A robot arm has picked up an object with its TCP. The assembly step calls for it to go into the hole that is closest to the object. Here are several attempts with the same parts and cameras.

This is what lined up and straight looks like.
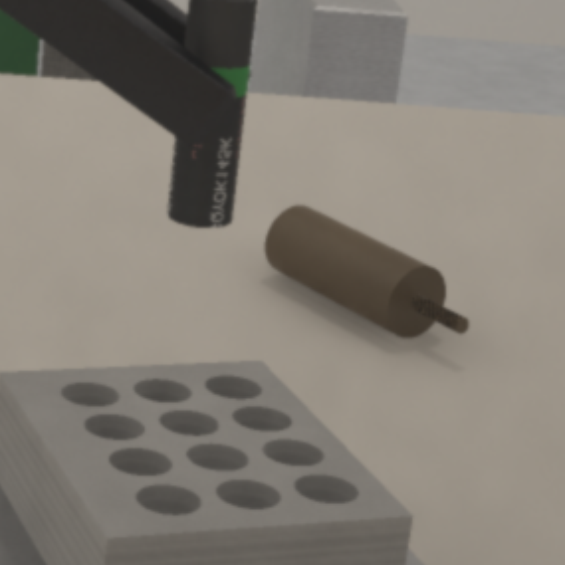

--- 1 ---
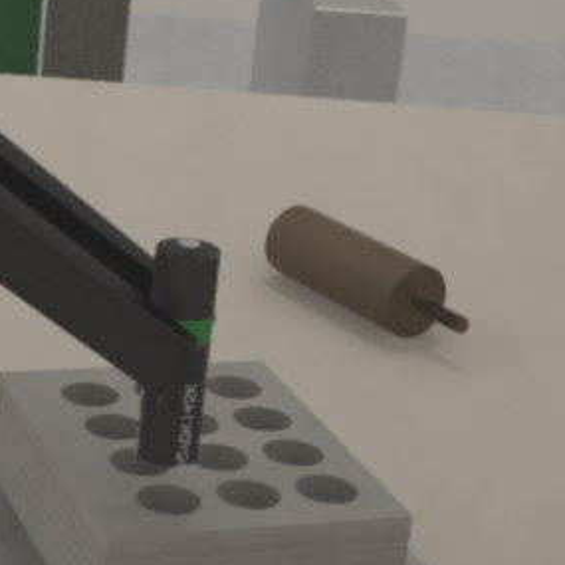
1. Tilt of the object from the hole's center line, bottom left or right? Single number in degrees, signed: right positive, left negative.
0.0
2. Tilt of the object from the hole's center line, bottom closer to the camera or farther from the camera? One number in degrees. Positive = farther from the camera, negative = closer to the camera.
0.0
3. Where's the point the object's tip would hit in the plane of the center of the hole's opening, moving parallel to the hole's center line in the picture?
(161, 498)
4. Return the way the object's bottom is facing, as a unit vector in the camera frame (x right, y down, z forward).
[-0.08, 0.94, 0.33]
